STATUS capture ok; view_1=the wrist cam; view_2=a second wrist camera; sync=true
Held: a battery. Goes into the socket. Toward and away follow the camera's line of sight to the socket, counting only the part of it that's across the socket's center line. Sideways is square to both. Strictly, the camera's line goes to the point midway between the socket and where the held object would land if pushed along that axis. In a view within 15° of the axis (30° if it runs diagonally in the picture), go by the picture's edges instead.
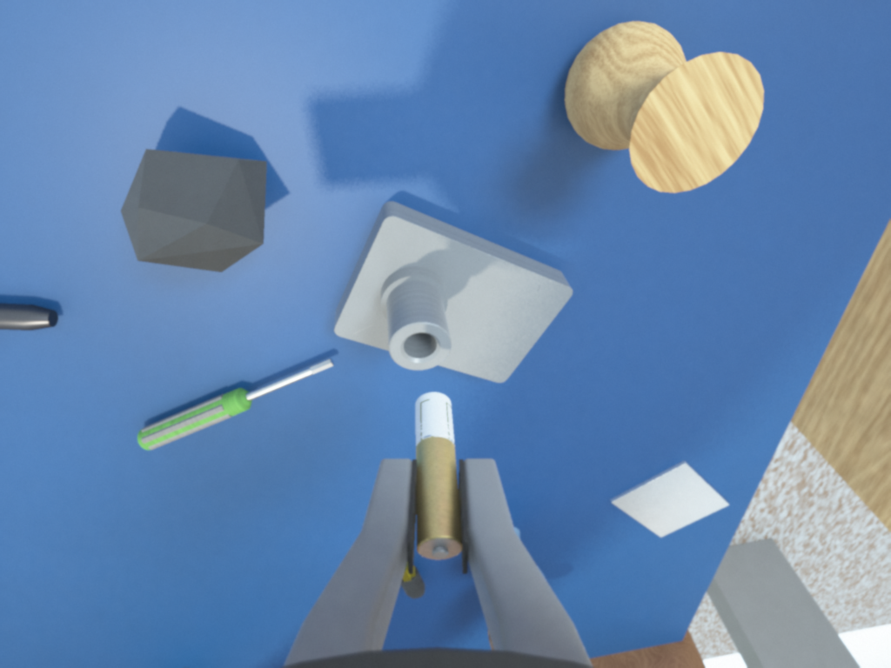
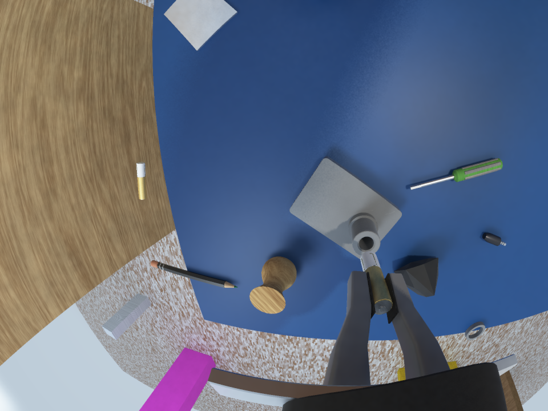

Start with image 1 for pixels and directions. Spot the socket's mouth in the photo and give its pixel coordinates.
(420, 347)
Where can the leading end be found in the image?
(433, 403)
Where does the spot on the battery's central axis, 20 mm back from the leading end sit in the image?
(435, 460)
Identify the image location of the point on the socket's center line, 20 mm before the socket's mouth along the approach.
(426, 391)
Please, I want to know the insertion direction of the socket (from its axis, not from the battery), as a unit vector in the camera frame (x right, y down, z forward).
[-0.12, -0.62, 0.77]
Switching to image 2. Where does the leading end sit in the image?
(368, 257)
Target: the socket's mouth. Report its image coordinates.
(366, 244)
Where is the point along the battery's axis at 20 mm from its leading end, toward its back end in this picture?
(374, 277)
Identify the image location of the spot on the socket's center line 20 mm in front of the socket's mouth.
(369, 258)
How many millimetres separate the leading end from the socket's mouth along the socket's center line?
23 mm
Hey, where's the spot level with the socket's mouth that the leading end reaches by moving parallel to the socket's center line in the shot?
(365, 240)
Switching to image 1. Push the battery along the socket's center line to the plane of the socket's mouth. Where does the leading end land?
(425, 352)
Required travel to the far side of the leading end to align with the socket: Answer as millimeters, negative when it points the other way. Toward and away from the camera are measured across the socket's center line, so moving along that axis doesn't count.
-2
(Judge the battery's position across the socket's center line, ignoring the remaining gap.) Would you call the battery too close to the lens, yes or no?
No
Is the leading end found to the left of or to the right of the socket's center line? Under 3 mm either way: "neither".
neither
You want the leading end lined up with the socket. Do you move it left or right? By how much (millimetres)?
1 mm left
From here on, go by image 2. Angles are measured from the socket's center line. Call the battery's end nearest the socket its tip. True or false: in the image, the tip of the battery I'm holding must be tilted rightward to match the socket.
True
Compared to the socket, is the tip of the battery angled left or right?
Left.
